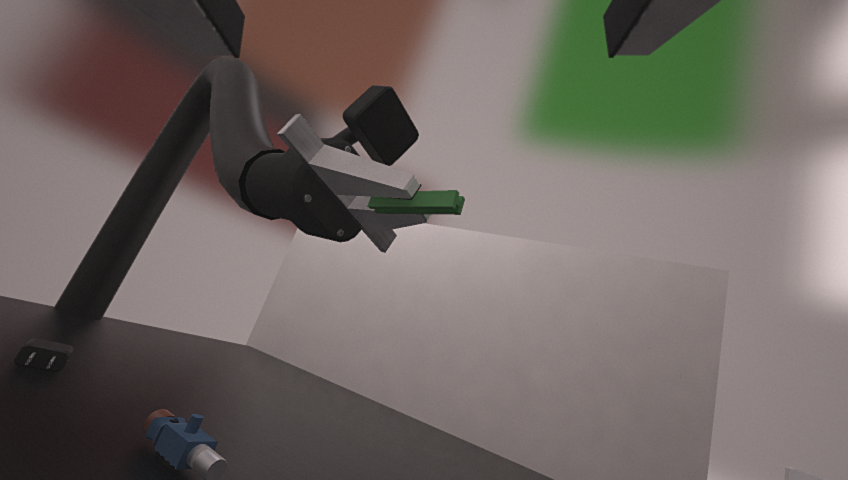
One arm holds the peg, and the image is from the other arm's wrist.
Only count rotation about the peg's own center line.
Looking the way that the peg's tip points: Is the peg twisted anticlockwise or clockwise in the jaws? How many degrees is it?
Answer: Clockwise, 14°
